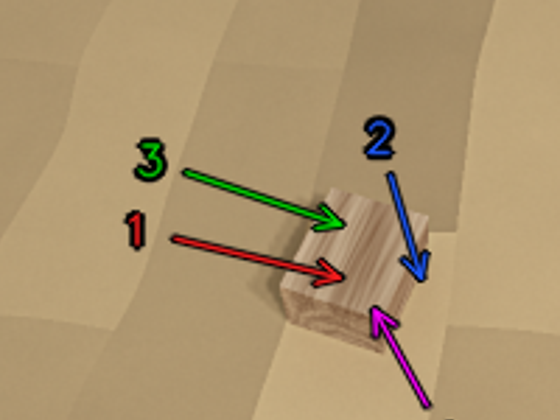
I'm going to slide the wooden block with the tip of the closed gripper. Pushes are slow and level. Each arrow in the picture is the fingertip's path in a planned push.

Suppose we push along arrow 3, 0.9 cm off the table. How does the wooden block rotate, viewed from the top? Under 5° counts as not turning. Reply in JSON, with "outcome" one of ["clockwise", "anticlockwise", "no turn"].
{"outcome": "clockwise"}
